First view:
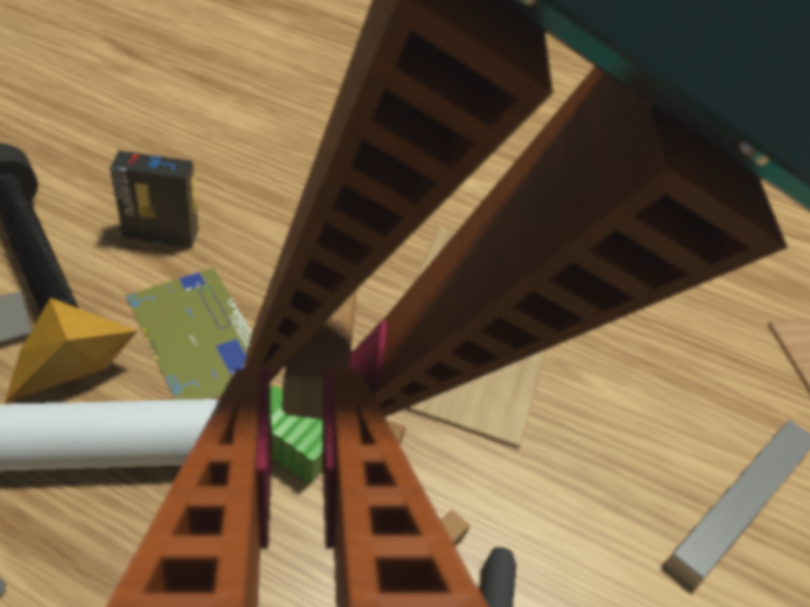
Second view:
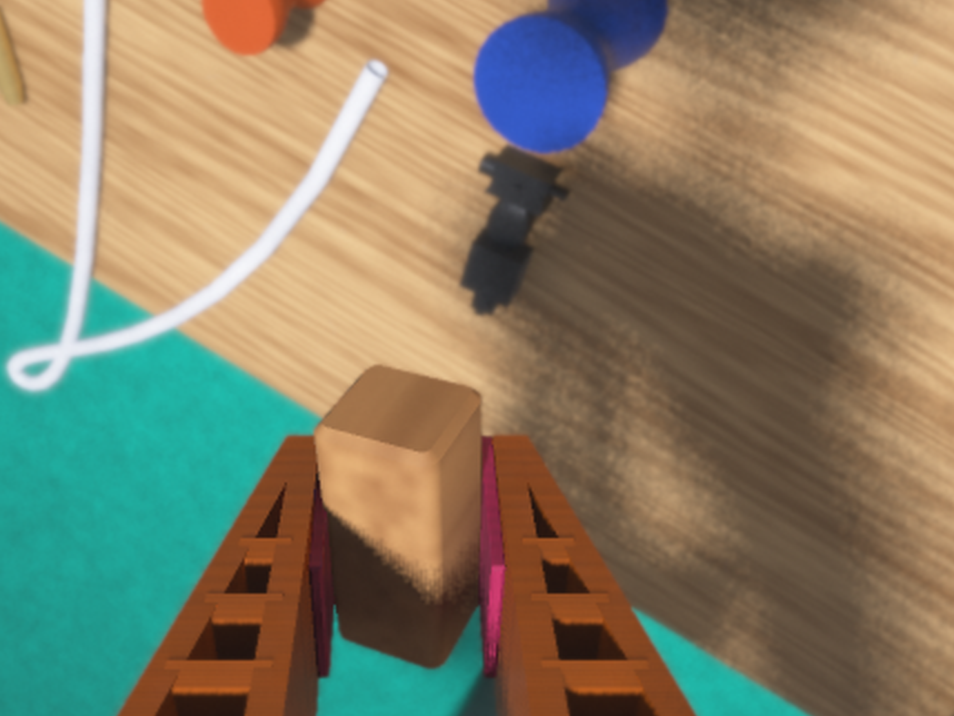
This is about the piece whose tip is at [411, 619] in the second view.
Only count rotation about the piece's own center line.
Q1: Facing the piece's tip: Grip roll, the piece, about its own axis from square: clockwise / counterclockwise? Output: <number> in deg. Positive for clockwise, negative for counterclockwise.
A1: -26
